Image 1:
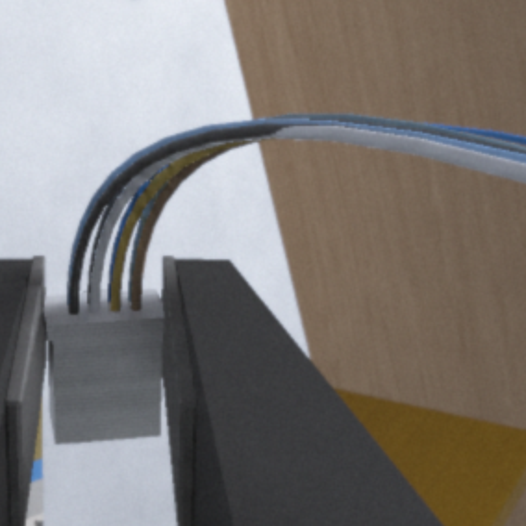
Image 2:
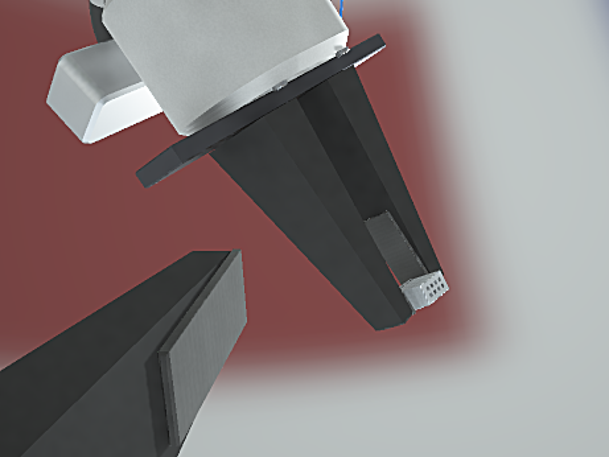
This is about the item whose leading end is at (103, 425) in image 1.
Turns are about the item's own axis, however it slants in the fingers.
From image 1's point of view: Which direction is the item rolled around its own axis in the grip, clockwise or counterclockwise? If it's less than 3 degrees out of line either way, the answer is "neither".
Counterclockwise
